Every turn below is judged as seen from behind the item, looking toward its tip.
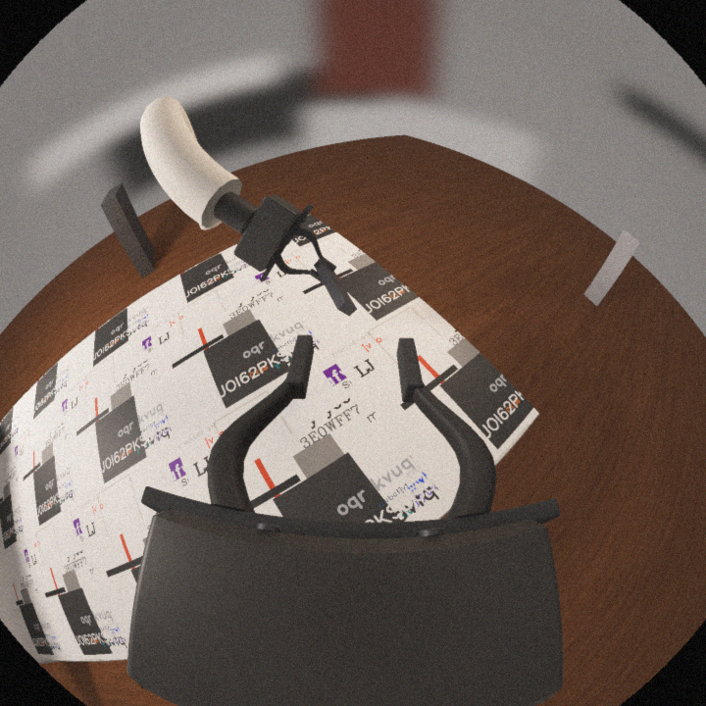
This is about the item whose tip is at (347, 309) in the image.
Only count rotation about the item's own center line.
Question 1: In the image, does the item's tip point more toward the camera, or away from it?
toward
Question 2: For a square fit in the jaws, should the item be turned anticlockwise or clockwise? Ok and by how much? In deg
clockwise, 10 deg
